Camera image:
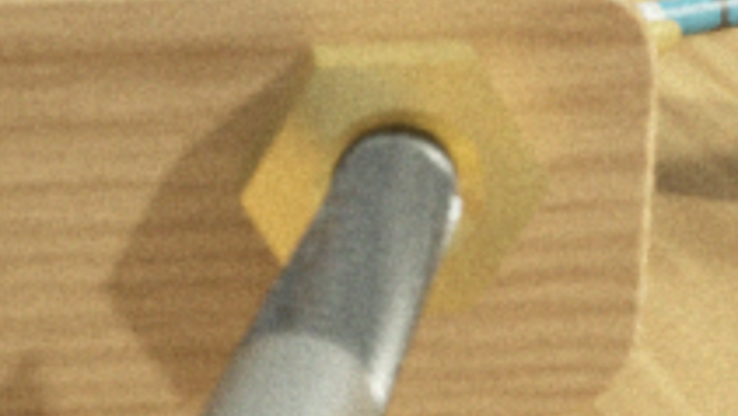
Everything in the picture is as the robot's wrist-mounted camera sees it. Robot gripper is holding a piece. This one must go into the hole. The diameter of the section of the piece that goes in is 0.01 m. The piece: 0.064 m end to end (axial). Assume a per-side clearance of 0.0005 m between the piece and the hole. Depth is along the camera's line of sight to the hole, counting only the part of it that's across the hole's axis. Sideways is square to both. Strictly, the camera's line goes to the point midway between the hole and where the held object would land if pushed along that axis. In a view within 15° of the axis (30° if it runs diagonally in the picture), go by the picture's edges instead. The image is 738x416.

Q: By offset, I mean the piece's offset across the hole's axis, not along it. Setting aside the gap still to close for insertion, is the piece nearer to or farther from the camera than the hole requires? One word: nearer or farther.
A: nearer
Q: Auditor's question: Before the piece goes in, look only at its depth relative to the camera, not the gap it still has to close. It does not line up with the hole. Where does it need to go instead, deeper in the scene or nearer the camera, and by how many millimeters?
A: Deeper in the scene, 3.4 mm
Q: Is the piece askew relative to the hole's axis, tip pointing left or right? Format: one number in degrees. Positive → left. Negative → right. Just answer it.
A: -18
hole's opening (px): (397, 192)
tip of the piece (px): (398, 193)
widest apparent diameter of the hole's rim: 133 px
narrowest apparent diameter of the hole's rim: 121 px
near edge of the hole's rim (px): (373, 135)
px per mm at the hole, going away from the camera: 11.1
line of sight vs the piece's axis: 25°
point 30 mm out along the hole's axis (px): (470, 364)
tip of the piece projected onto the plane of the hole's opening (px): (383, 157)
